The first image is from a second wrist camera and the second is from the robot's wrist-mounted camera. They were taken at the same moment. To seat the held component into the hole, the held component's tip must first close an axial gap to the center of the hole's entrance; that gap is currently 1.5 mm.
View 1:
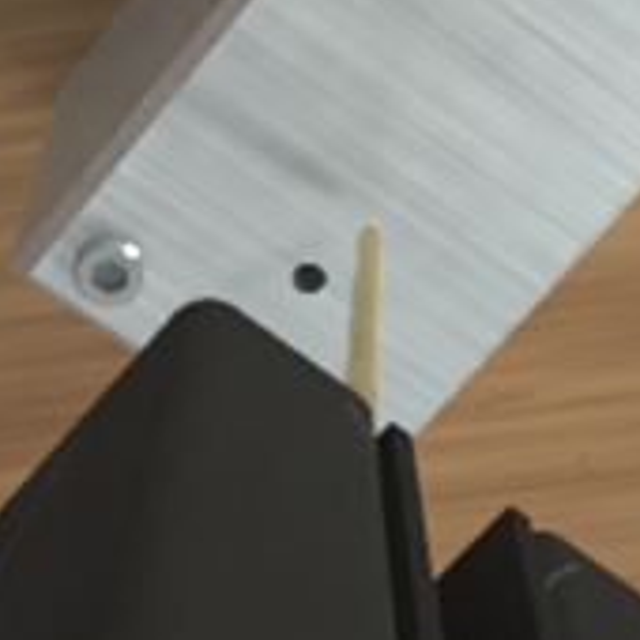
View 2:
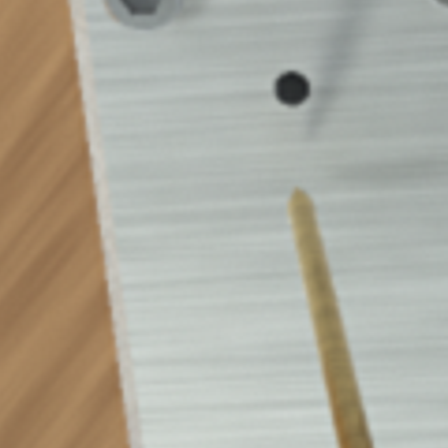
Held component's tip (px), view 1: (370, 224)
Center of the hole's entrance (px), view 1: (309, 278)
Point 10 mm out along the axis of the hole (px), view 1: (314, 361)
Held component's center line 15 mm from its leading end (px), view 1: (364, 315)
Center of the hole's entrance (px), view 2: (292, 88)
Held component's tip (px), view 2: (296, 188)
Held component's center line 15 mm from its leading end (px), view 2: (322, 302)
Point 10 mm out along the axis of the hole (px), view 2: (280, 145)
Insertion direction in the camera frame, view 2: [0.03, -0.27, 0.96]
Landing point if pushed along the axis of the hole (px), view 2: (298, 178)
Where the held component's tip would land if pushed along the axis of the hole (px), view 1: (369, 213)
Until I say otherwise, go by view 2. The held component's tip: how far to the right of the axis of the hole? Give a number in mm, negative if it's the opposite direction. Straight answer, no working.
1.5
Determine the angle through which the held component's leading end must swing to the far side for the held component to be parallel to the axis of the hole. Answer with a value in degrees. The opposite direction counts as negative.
0.9
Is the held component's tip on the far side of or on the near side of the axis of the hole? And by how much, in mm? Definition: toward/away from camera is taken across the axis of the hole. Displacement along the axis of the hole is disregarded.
6.4 mm to the far side
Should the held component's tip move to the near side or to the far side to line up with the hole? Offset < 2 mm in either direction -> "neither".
Near side
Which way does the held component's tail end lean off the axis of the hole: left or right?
Right
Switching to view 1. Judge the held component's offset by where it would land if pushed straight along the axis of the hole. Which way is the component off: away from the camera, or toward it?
toward
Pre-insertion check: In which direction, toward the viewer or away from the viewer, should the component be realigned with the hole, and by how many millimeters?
Away from the viewer, 4.7 mm
